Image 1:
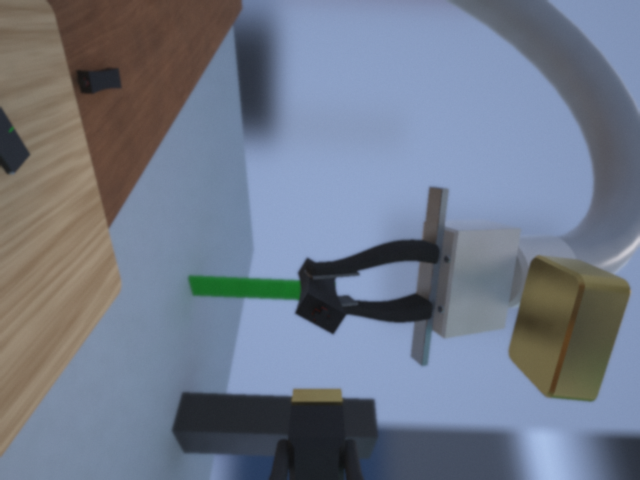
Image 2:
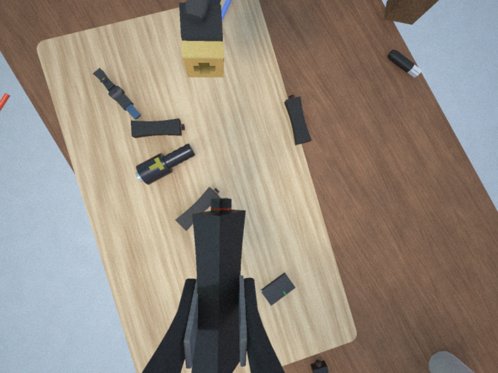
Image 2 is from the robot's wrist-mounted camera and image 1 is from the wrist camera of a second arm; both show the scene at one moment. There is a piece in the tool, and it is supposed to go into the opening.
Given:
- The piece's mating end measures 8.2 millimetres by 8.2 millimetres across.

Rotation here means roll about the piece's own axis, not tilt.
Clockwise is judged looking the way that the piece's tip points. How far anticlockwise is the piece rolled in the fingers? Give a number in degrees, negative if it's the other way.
28
